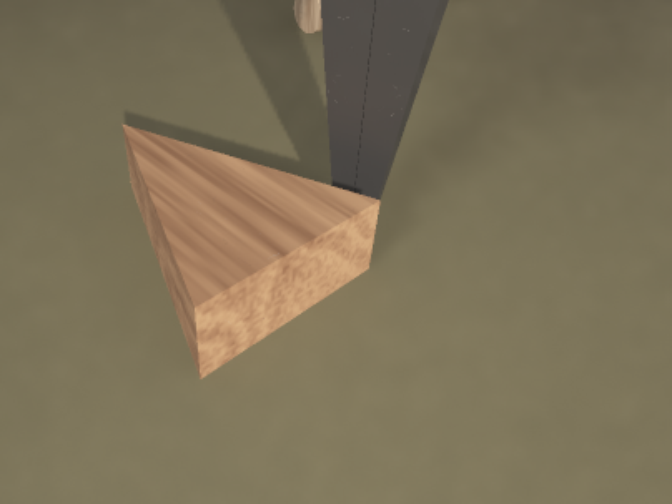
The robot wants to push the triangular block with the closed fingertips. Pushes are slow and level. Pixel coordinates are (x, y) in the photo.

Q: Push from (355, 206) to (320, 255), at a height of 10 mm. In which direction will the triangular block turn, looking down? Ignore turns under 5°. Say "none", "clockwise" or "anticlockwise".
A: clockwise
